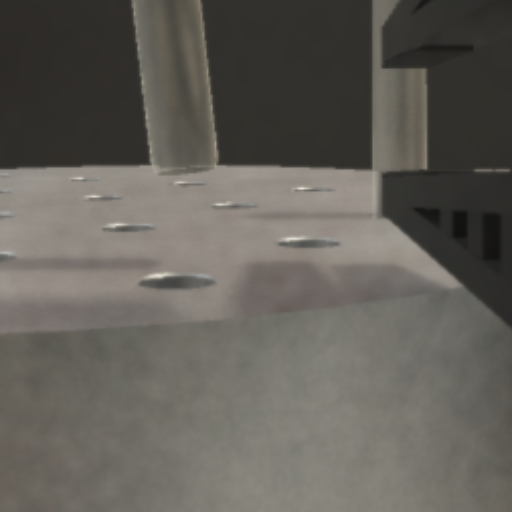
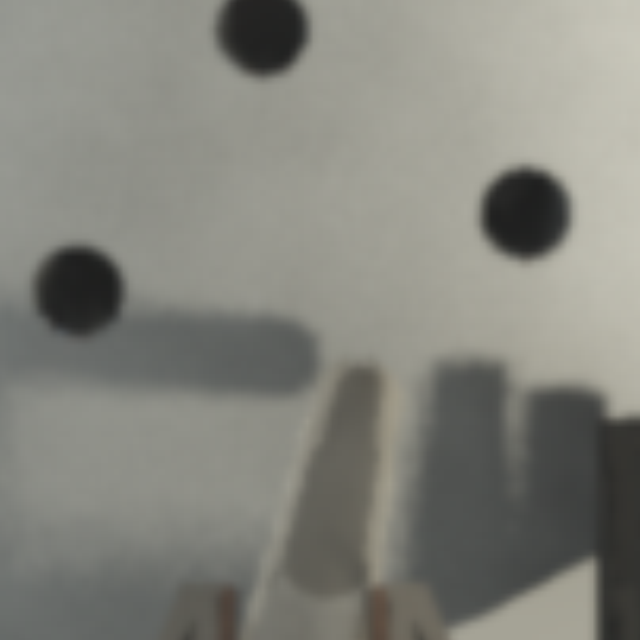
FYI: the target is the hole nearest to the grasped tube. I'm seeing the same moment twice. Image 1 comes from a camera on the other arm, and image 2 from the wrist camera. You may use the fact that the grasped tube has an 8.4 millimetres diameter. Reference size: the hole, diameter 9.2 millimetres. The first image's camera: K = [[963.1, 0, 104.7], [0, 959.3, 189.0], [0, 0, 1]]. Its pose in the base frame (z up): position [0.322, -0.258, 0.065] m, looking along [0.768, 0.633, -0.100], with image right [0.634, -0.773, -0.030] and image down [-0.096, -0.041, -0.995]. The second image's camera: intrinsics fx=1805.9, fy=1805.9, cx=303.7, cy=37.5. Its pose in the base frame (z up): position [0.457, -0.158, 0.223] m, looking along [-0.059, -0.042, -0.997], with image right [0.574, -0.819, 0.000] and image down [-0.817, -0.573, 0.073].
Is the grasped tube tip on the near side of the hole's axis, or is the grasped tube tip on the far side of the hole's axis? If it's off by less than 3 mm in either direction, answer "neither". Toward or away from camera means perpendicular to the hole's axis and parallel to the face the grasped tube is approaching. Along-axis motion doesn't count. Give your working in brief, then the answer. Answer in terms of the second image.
The second image: leading end at (358, 397), hole at (341, 472)
The first image: leading end at (185, 171), hole at (176, 280)
Let g be the gap along the axis, d the offset away from the second image's camera, and s the offset to the right in the second image
s ≈ 2.3 mm
In the second image it looks -6.8 mm out along the axis: 0.3 g + 0.95 d - 0.02 s = -6.8
In the first image it looks 13.9 mm out along the axis: 0.98 g - 0.2 d + 0.02 s = 13.9
Solving: g = 11.9 mm, d = -10.9 mm
Answer: near side

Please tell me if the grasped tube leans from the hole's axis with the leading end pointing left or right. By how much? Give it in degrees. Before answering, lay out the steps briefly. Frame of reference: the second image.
Leading end at (358, 397)
50 mm back along its center line: (313, 612)
If it were straight, that would be at (380, 599)
The difference has a component of 68.7 px left
At about 14.89 px/mm, that's 68.7 / 14.89 = 4.6 mm
Its back end leans asin(4.6 / 50) = 5° that way, so its leading end points right
Answer: 5° right

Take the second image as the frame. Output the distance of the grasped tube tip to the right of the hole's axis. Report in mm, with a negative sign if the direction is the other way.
2.3
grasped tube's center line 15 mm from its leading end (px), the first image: (172, 52)
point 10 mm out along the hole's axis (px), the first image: (174, 195)
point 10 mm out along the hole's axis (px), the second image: (343, 504)
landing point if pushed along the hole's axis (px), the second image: (354, 365)
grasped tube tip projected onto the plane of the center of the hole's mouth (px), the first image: (187, 263)
